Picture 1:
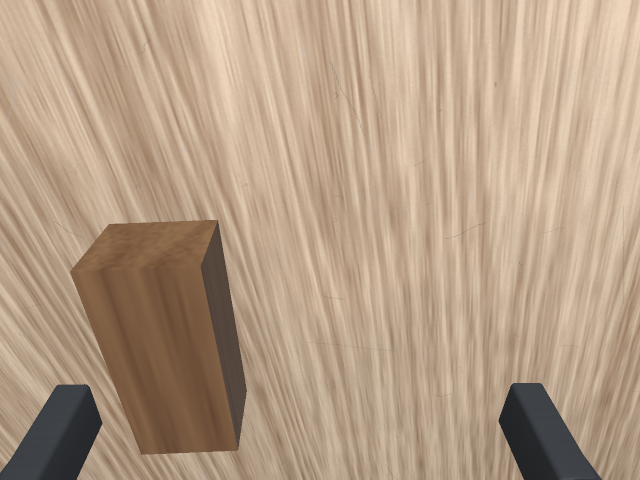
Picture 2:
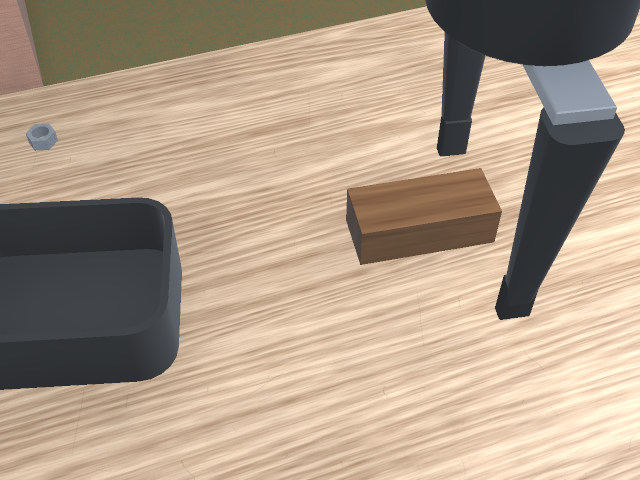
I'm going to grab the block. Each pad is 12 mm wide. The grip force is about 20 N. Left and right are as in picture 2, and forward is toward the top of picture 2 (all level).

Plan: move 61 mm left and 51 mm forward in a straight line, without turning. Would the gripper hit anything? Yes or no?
No
